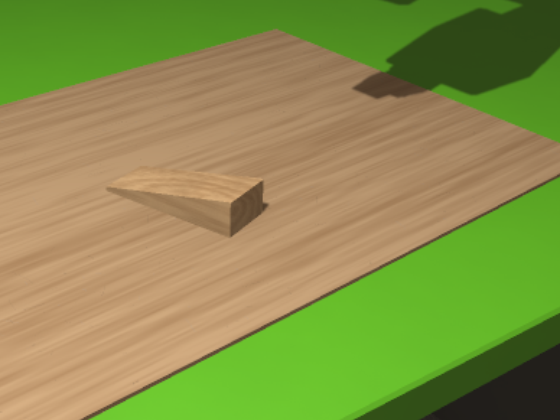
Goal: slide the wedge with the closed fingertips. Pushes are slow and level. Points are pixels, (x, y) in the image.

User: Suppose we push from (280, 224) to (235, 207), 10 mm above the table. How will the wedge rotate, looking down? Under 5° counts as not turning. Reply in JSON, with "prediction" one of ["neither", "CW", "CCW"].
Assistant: {"prediction": "neither"}
